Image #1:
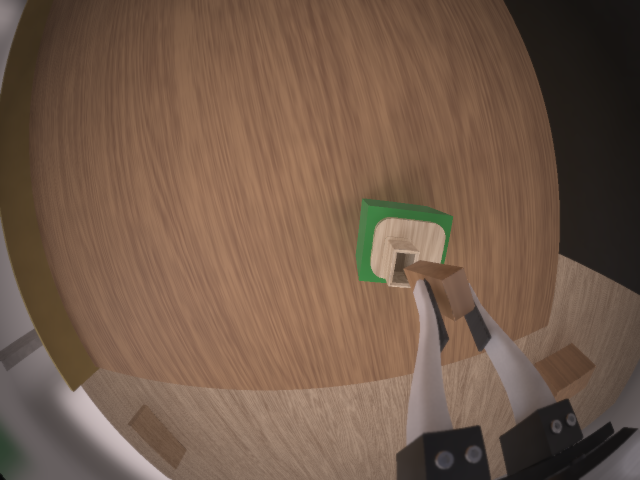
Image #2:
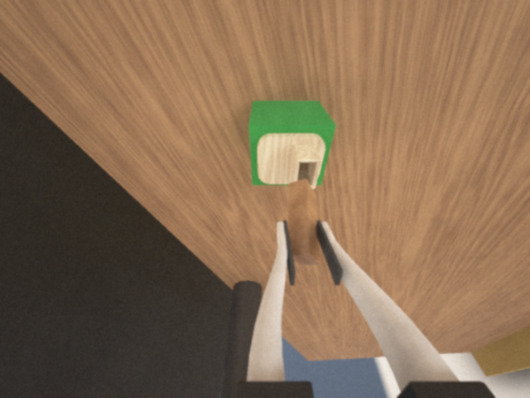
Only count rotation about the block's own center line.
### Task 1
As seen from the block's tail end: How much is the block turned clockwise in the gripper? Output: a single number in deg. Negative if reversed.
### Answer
-30

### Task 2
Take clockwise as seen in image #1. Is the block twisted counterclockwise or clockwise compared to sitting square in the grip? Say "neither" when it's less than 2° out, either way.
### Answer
counterclockwise

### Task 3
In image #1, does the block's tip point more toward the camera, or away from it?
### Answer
away

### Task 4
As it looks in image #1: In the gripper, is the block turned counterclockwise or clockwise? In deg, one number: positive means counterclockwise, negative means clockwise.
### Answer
30
